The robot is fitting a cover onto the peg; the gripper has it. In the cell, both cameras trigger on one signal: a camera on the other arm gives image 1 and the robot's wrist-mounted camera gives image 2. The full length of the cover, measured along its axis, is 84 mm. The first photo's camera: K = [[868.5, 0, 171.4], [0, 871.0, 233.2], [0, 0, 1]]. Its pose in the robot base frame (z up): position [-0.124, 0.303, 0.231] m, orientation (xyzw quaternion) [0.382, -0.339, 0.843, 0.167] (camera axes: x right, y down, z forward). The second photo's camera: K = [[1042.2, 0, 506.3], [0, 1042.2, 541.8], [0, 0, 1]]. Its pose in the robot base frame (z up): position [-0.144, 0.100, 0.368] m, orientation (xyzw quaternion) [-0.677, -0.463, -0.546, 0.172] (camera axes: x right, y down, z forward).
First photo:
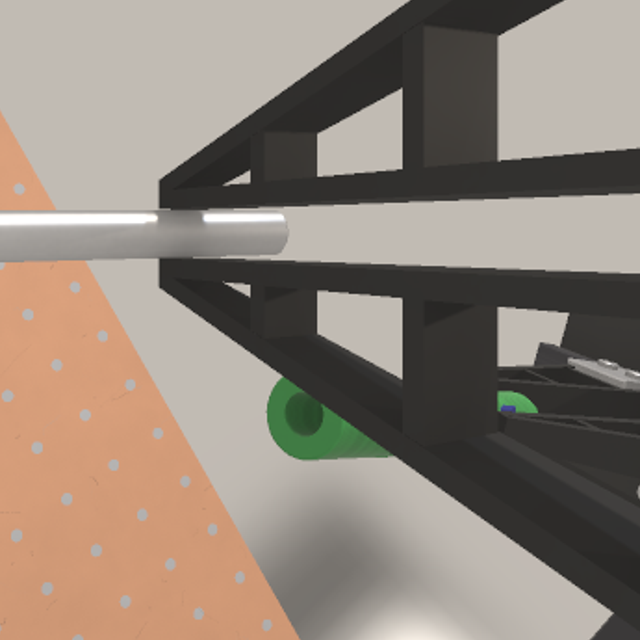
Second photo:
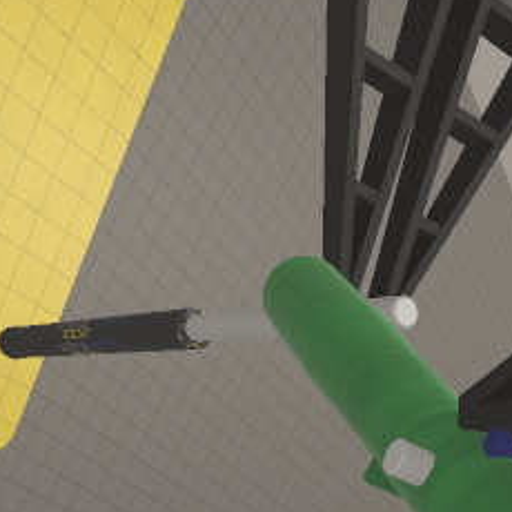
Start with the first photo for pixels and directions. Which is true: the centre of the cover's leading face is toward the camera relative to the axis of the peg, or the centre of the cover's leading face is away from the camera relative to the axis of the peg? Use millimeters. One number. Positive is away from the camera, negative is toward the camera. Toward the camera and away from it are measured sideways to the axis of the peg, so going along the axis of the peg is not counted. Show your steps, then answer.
The first photo: leading end at (303, 414), peg at (277, 232)
The second photo: leading end at (304, 297), peg at (406, 311)
Let g be the gap along the axis, d the offset away from the first photo's camera, and s the offset downward in the first photo
s ≈ 21.9 mm
In the first photo it looks 2.9 mm out along the axis: 0.84 g - 0.54 d + 0.07 s = 2.9
In the second photo it looks -3.0 mm across the axis (down is positive): 0.86 d - 0.52 s = -3.0
Solving: g = 7.9 mm, d = 9.8 mm
Answer: +9.8

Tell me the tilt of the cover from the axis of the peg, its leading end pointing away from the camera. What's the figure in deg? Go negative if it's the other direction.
-26
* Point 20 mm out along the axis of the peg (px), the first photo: (411, 230)
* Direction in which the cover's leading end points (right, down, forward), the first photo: [-0.61, -0.18, -0.77]
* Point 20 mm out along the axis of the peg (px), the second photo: (493, 305)
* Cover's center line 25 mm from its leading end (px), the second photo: (355, 357)
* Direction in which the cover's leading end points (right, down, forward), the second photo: [-0.40, -0.47, 0.79]
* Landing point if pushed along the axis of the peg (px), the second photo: (272, 300)
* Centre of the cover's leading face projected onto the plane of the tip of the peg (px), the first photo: (249, 420)
